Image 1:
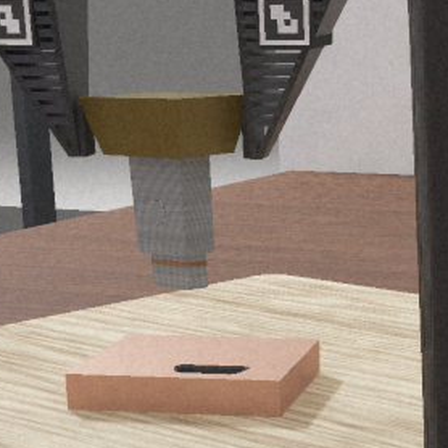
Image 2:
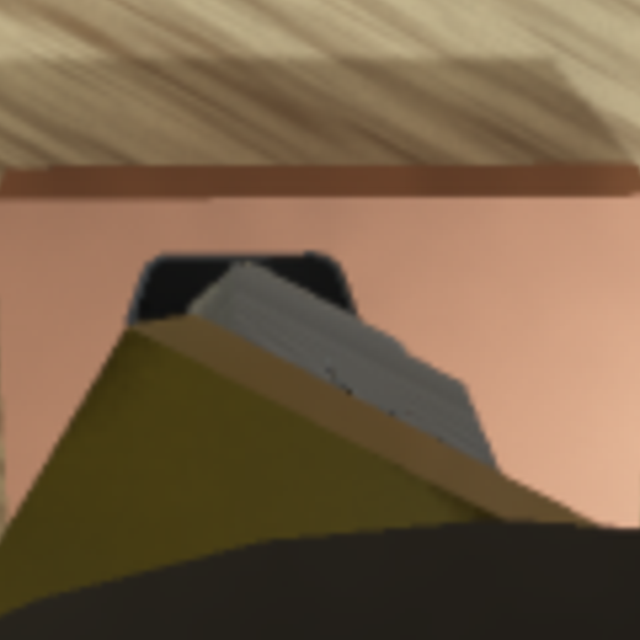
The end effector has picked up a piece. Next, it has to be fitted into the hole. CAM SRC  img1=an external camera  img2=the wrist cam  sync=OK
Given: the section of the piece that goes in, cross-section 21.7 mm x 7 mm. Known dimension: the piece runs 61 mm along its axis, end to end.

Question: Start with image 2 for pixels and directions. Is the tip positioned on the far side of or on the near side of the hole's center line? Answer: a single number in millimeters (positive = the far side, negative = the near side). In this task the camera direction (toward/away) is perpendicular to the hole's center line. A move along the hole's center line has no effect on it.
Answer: -8.7
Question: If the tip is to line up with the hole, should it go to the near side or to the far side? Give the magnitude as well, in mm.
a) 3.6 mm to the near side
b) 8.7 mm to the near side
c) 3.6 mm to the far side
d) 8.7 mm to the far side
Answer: d
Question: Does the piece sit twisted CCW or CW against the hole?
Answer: It sits twisted 30° CW.
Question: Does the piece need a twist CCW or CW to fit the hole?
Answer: It needs a 30° twist CCW.
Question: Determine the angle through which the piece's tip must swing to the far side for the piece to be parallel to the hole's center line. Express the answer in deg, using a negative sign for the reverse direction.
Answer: 0
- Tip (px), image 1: (179, 286)
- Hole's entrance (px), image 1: (209, 369)
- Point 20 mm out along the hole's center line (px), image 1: (206, 311)
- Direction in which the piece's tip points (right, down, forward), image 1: [0.02, 0.96, 0.28]
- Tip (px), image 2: (307, 330)
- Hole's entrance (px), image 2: (242, 302)
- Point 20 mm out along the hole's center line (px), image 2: (241, 375)
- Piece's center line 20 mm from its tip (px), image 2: (321, 425)
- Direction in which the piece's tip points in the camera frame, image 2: [-0.06, -0.28, 0.96]
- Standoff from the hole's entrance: 30.1 mm
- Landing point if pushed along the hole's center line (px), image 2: (298, 226)
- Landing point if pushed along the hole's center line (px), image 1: (184, 375)
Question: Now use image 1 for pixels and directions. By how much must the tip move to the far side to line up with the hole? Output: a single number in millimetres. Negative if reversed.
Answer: 6.5
